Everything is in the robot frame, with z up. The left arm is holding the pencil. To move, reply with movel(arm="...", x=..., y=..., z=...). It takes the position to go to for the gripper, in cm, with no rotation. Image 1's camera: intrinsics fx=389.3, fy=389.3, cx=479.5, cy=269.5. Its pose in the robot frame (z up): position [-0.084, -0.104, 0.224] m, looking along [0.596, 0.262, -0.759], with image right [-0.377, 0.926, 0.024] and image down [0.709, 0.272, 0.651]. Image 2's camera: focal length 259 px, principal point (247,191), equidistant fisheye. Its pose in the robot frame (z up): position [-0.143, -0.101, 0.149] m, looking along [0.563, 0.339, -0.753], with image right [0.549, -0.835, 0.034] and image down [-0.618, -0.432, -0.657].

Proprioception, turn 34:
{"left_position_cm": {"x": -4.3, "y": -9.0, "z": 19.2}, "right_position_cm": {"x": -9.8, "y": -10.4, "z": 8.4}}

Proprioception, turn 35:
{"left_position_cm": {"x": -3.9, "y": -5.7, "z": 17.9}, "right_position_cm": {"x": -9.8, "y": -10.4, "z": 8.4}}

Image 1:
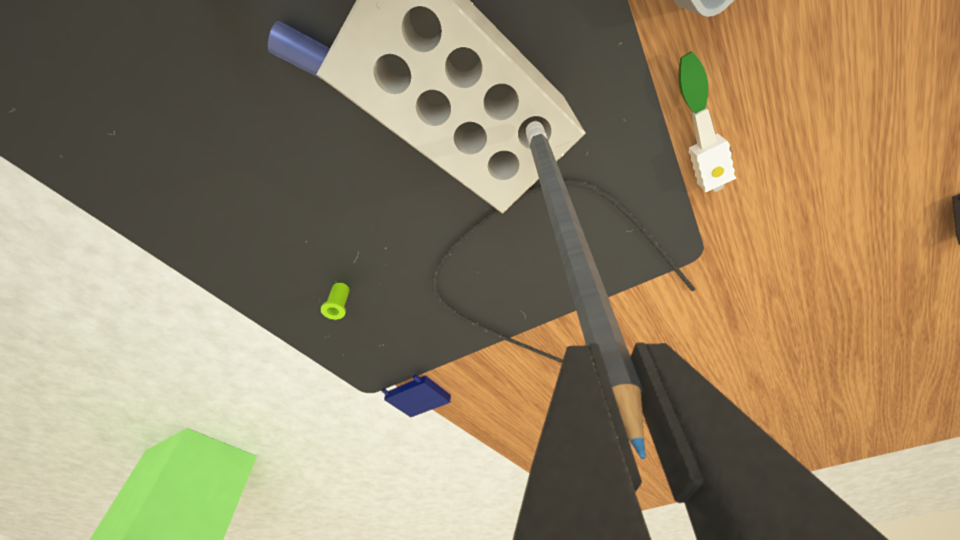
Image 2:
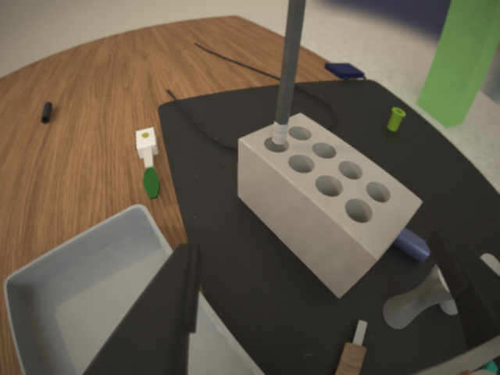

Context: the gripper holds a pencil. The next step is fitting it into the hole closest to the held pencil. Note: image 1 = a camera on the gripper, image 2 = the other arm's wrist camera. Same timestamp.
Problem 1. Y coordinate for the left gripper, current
-5.7

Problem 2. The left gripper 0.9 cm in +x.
movel(arm="left", x=-3.0, y=-5.7, z=17.9)

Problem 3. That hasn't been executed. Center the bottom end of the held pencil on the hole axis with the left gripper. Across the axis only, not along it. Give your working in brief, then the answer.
Now at {"x": -3.9, "y": -5.7, "z": 17.9}
Move by {"x": 0.3, "y": 0.2, "z": 0.0}
x: -3.9 + 0.3 = -3.6
y: -5.7 + 0.2 = -5.5
z: 17.9 + 0.0 = 17.9
Final answer: movel(arm="left", x=-3.6, y=-5.5, z=17.9)
